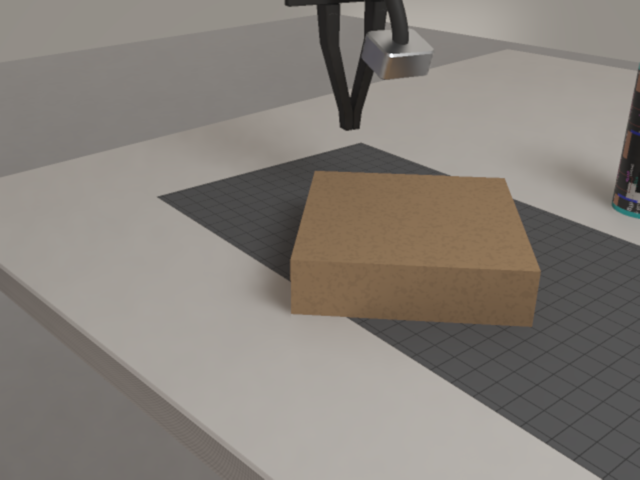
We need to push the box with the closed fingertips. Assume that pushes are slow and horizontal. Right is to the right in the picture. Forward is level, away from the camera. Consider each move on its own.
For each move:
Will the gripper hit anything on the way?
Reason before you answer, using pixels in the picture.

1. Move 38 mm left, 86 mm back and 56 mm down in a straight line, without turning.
Path of the gripper's tip: (349, 128) to (306, 222)
Height above the table: 70 mm to 14 mm
After 54 mm, a finger hits the box at (339, 173).
Answer: Yes.

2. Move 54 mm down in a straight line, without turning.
Path of the gripper's tip: (349, 128) to (348, 182)
Height above the table: 70 mm to 17 mm
Nothing is in the way.
Answer: No.

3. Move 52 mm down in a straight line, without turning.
Path of the gripper's tip: (349, 128) to (348, 180)
Height above the table: 70 mm to 19 mm
Nothing is in the way.
Answer: No.

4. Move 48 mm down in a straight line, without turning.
Path of the gripper's tip: (349, 128) to (348, 177)
Height above the table: 70 mm to 22 mm
Nothing is in the way.
Answer: No.
